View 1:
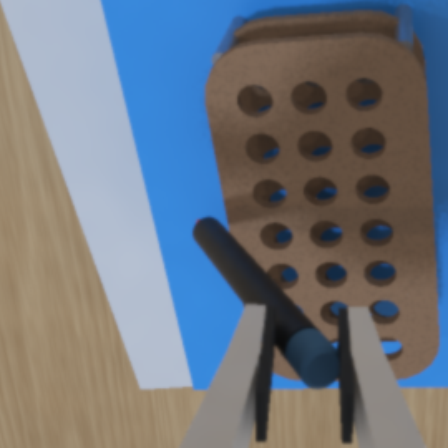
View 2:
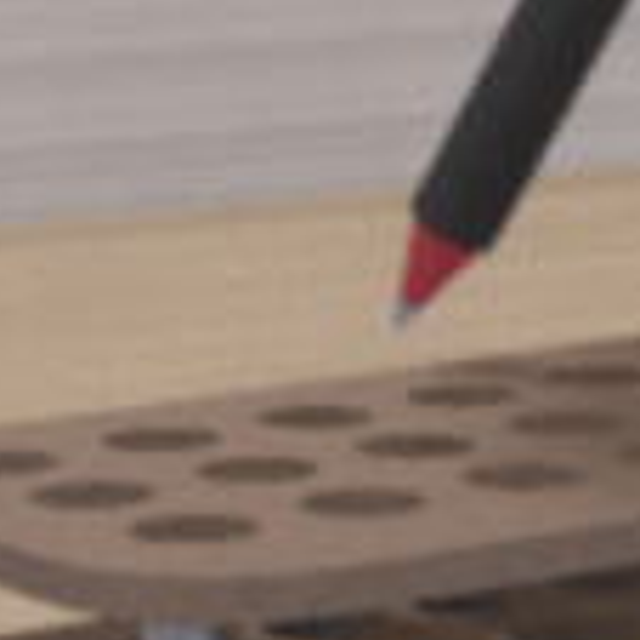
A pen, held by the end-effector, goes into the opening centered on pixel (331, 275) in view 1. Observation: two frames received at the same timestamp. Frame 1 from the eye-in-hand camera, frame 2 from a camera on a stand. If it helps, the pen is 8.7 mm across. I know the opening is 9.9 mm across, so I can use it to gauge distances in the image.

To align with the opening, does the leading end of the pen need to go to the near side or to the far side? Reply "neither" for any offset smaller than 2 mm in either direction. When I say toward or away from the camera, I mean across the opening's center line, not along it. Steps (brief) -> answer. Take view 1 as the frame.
View 1: leading end at (198, 220), opening at (331, 275)
View 2: leading end at (397, 326), opening at (415, 446)
Let g be the gap along the axis, d the offset away from view 1's camera, and s the offset to the right in view 1
s ≈ -42.7 mm
In view 1 it looks -10.8 mm out along the axis: 0.62 g + 0.78 d + 0.11 s = -10.8
In view 2 it looks 10.8 mm out along the axis: 0.98 g - 0.05 d - 0.19 s = 10.8
Solving: g = 2.3 mm, d = -9.6 mm
Answer: far side

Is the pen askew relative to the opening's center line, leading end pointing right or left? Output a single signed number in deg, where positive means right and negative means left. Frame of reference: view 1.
-23

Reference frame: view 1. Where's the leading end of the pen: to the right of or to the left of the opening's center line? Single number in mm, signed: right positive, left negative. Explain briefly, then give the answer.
Leading end at (198, 220), opening at (331, 275)
Gap along the axis ≈ 2.1 mm
Pushed straight in, it lands at (199, 216)
Its miss has a component of 141.7 px left
Scale that way ≈ 3.32 px/mm
Offset = 141.7 / 3.32 = 42.7 mm
Answer: -42.7

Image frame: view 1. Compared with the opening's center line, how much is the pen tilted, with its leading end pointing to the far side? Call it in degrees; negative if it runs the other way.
23

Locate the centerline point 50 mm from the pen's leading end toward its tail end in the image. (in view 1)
(248, 280)

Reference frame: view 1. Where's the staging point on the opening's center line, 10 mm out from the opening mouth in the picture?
(328, 296)

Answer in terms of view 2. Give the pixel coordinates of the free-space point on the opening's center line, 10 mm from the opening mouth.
(413, 322)

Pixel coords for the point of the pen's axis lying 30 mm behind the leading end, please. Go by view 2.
(547, 48)

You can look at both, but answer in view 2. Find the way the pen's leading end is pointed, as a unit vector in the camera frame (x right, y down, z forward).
[-0.41, 0.74, 0.53]

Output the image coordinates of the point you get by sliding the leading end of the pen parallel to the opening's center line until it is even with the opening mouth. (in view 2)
(397, 349)

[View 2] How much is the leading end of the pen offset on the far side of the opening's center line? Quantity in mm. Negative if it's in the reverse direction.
43.8

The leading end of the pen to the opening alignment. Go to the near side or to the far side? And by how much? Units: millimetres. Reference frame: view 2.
near side, 43.8 mm

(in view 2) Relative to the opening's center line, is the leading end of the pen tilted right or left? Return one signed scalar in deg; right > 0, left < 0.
-27
